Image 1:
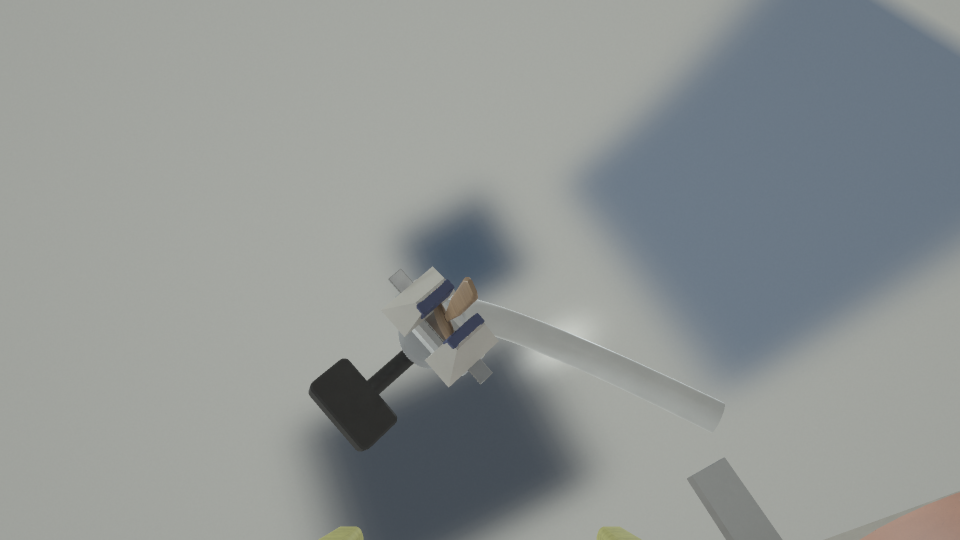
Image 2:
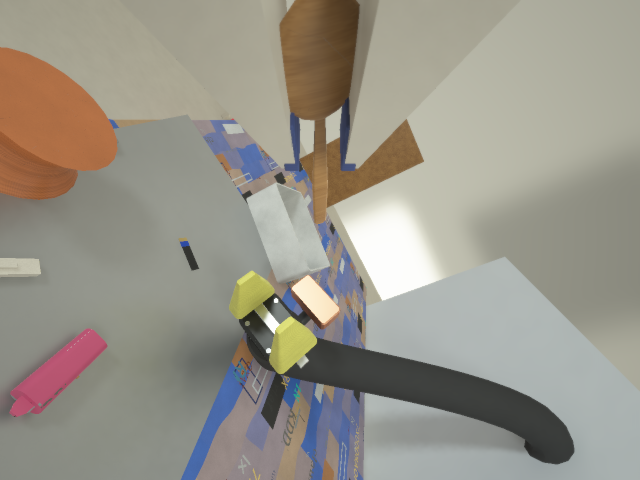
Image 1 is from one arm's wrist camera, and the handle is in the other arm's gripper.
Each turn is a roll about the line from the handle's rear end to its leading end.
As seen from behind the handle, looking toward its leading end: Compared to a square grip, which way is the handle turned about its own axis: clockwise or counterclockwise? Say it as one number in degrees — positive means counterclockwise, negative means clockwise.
+18.3

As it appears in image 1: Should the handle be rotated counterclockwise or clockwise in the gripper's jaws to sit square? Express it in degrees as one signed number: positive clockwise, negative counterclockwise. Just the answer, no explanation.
-18.3

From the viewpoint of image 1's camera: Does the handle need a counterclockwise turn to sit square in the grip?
yes

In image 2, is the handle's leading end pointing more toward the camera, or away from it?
away

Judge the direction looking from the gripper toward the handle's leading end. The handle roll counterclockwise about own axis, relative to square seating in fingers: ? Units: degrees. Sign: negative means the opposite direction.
+18.3
